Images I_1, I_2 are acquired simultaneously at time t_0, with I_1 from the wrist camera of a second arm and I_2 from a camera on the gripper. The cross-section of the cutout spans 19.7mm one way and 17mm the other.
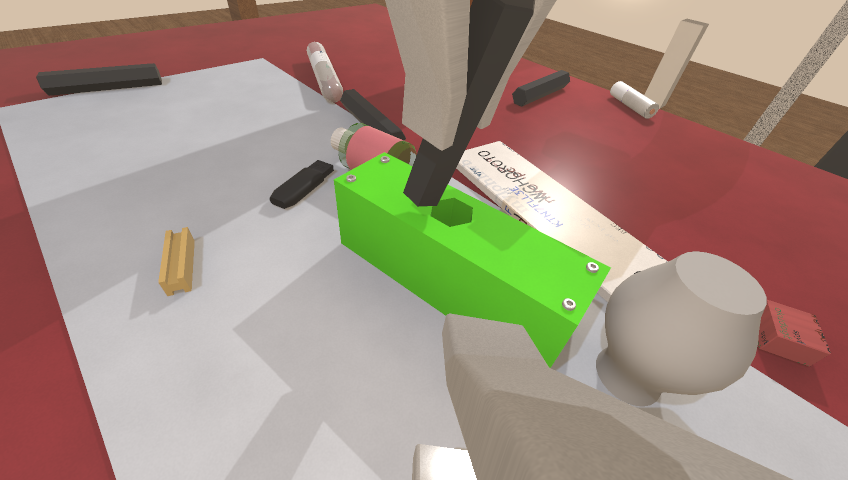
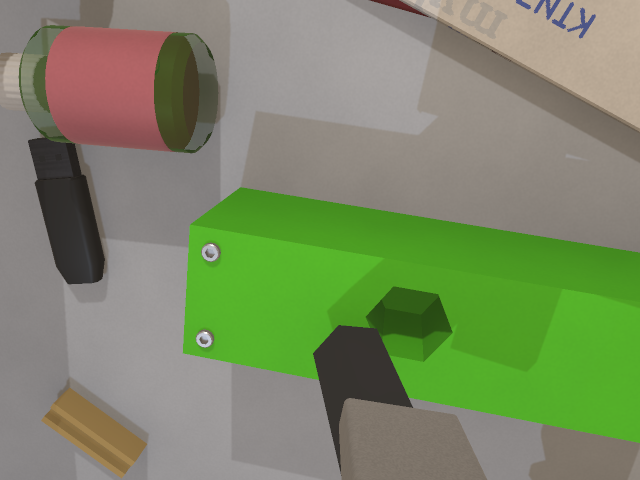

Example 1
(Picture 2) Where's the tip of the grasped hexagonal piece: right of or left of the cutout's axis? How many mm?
Left, 12.1 mm

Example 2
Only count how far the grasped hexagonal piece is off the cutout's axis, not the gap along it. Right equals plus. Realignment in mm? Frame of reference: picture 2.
12.1 mm

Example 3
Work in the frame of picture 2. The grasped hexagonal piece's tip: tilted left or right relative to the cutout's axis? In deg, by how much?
Left, 17°

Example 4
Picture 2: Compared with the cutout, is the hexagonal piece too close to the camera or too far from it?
Too far

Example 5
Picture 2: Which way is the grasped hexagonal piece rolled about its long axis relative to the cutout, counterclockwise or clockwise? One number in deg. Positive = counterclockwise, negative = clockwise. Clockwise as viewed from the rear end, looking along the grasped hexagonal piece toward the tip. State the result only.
-3

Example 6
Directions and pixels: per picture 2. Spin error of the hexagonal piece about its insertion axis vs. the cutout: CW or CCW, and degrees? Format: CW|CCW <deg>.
CW 3
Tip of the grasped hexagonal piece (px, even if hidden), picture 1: (422, 192)
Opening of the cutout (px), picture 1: (452, 211)
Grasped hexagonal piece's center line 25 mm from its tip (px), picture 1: (441, 147)
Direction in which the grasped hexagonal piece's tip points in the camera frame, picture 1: [-0.28, 0.54, 0.80]
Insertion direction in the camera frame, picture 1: [-0.07, 0.72, 0.69]
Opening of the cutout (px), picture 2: (408, 324)
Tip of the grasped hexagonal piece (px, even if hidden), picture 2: (350, 354)
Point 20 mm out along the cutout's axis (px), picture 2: (409, 371)
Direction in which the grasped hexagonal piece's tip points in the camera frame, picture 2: [-0.14, -0.36, 0.92]
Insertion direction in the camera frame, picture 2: [0.14, -0.30, 0.94]
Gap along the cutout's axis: 7.0 mm
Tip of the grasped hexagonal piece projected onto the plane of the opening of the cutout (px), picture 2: (353, 339)
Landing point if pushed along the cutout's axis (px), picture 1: (421, 206)
